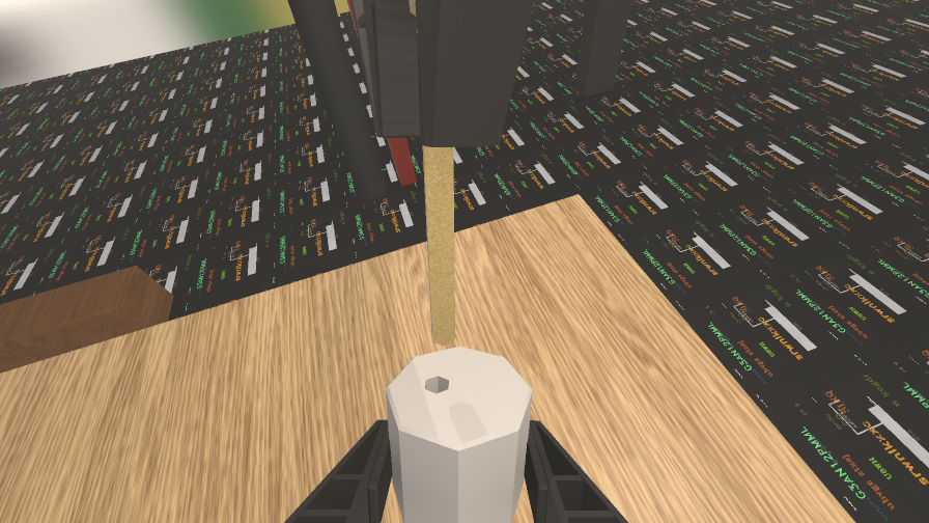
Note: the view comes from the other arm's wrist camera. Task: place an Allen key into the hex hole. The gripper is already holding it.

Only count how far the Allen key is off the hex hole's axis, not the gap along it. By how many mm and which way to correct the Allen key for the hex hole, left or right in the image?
1.8 mm left
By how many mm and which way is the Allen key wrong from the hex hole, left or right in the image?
1.8 mm right
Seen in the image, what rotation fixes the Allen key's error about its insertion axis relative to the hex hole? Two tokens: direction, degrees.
clockwise 9.7
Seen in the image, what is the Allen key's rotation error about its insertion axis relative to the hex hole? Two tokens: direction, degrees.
anticlockwise 9.7
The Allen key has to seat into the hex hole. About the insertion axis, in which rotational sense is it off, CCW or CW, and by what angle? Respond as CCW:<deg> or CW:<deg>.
CCW:9.7
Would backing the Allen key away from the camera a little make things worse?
Yes
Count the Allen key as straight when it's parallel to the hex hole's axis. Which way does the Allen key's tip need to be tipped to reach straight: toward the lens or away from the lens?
Toward the lens, by 7.3°.
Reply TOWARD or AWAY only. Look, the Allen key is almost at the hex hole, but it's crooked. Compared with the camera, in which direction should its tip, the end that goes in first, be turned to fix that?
TOWARD
